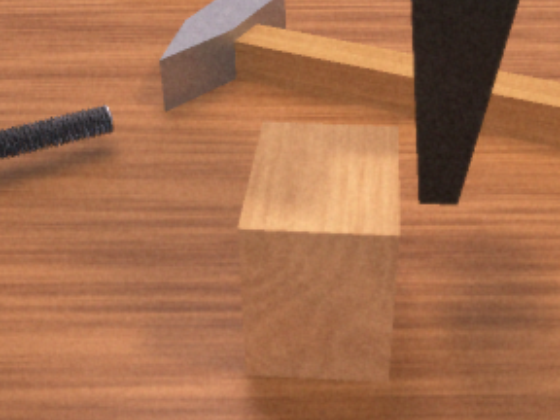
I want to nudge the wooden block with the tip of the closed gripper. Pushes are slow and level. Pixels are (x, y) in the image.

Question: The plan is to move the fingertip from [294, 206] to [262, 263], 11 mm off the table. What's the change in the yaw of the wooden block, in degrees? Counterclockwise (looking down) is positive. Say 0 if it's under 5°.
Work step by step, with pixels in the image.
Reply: In the image, it goes mostly down.
The center of mass is at [323, 248]. Projected to the push's height, it's at [323, 295].
The push's line passes left of the center of mass.
Pushing down, left of the center of mass, turns it counterclockwise.
Answer: 21
